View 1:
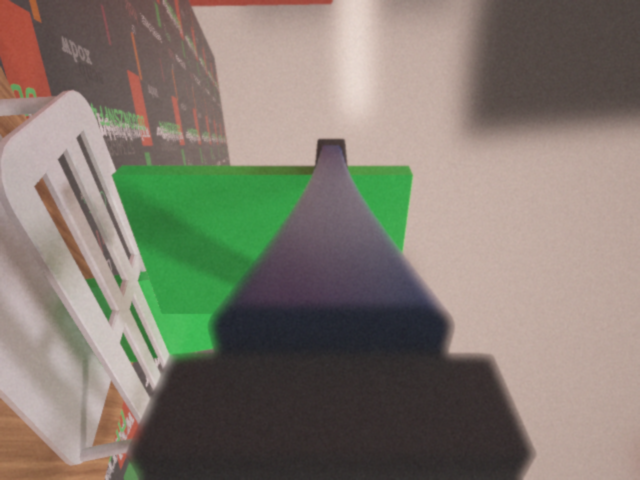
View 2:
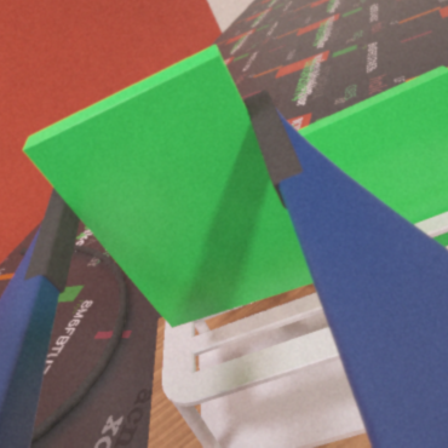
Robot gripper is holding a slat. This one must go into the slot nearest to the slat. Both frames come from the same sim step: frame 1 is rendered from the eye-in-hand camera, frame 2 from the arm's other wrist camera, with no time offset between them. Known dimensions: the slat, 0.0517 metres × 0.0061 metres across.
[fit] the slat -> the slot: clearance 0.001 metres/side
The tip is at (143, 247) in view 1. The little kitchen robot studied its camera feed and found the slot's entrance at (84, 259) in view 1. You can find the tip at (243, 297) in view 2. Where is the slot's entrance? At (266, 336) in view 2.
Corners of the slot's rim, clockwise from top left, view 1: (48, 172), (118, 310), (112, 328), (35, 187)
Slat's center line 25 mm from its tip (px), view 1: (223, 247)
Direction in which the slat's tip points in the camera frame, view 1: [-1.00, 0.00, 0.00]
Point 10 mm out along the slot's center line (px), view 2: (254, 314)
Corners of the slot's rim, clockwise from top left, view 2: (193, 352), (341, 300), (350, 318), (193, 371)
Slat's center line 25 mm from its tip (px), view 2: (211, 248)
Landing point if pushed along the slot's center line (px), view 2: (263, 333)
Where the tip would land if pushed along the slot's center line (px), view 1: (84, 254)

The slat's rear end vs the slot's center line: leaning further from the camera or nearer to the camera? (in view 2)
Nearer

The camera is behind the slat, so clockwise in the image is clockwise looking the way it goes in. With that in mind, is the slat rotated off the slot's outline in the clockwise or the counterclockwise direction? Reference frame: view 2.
It's rotated off in the clockwise direction.

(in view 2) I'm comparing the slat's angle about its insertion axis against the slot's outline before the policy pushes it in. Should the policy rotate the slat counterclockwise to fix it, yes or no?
Yes.

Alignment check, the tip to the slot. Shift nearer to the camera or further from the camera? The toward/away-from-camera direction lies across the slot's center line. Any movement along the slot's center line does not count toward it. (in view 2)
Nearer

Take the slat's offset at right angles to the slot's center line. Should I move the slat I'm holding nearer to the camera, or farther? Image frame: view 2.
I should move it nearer.

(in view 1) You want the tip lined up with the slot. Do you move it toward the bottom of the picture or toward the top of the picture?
Down

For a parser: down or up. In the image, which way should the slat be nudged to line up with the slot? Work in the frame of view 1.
down
